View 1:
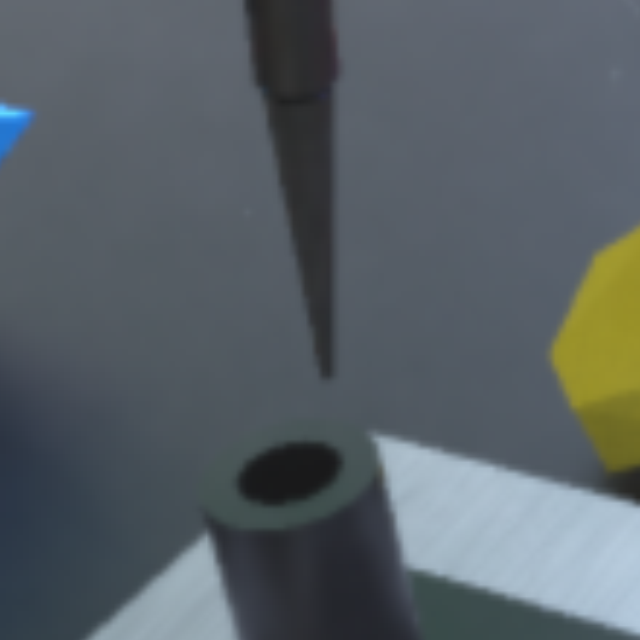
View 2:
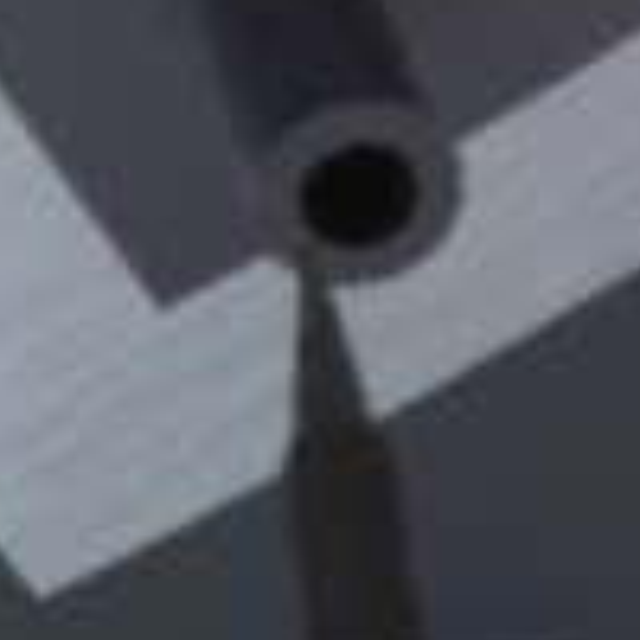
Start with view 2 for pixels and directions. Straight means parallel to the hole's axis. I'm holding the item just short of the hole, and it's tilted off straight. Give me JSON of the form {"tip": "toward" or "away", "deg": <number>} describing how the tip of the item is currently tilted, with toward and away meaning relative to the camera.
{"tip": "away", "deg": 3}
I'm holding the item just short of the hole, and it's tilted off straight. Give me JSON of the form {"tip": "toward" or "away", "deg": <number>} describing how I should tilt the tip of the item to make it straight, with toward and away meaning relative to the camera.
{"tip": "toward", "deg": 3}
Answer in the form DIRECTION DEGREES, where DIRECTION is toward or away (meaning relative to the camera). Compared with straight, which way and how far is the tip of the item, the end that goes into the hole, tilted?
away 3
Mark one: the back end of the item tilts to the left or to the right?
left
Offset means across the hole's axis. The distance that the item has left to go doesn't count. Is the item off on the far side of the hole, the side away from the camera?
No
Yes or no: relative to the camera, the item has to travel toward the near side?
No
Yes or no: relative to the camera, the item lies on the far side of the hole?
No
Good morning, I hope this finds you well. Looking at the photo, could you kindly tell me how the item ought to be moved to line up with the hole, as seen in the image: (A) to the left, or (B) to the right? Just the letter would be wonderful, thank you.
B
